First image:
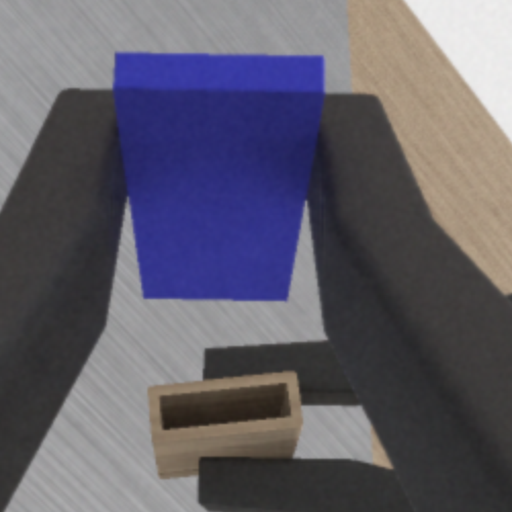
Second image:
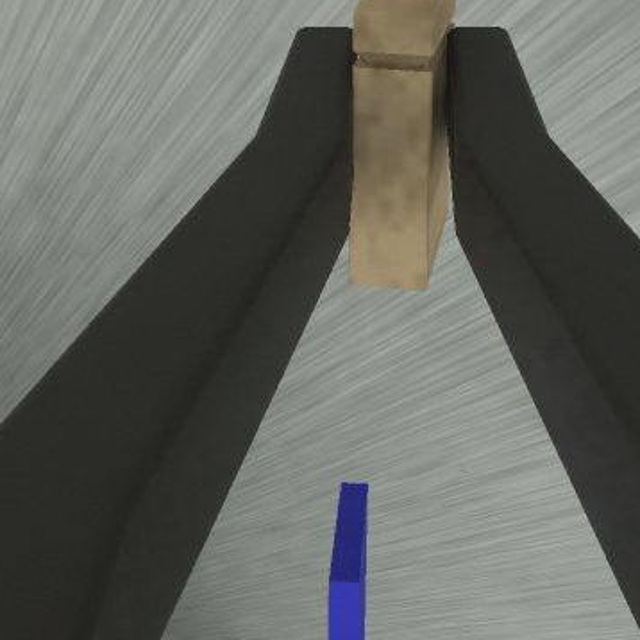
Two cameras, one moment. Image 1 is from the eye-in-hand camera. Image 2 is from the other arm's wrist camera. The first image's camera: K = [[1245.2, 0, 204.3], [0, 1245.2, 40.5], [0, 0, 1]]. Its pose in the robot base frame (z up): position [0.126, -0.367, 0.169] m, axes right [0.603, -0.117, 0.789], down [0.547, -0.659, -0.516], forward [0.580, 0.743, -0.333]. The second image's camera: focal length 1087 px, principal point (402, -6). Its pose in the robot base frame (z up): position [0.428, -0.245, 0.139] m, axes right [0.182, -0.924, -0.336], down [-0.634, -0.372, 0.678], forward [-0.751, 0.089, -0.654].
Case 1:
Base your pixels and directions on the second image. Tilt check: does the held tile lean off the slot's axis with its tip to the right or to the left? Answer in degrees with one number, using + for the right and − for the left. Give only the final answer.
0
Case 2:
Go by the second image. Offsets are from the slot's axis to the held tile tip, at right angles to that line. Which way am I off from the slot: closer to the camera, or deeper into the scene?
Deeper into the scene.
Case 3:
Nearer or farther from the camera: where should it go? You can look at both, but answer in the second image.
nearer
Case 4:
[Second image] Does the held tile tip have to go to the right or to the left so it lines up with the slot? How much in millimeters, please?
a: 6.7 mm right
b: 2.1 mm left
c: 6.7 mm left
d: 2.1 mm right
a
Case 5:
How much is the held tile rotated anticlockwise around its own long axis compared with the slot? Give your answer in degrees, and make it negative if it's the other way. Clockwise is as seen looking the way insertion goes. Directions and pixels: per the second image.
-7
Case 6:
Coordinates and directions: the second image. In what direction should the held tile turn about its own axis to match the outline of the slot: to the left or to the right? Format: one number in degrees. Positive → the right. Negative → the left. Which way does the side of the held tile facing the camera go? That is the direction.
-7
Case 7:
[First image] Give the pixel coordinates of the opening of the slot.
(224, 406)
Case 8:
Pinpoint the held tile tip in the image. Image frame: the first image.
(215, 286)
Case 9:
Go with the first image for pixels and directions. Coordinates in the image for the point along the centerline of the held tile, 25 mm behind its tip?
(216, 226)
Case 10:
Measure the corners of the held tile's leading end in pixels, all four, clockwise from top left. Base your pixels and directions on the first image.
(144, 271), (287, 274), (287, 302), (143, 299)
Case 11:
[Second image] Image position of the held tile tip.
(349, 528)
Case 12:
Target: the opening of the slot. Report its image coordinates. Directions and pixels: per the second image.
(402, 243)
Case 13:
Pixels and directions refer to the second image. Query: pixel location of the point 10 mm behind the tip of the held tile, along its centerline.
(348, 587)
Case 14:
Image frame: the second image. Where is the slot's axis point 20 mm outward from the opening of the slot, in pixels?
(399, 375)
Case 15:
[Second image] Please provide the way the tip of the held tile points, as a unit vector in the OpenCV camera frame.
[0.03, -0.98, -0.20]
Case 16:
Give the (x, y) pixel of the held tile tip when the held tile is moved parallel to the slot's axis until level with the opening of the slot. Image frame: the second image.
(354, 235)
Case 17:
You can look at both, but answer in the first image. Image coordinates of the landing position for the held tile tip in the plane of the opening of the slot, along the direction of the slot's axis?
(214, 368)
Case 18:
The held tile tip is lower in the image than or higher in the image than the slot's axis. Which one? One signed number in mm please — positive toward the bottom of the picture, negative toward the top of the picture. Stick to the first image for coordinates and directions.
-6.8
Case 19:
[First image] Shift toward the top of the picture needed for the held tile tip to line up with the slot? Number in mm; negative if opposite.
-6.8
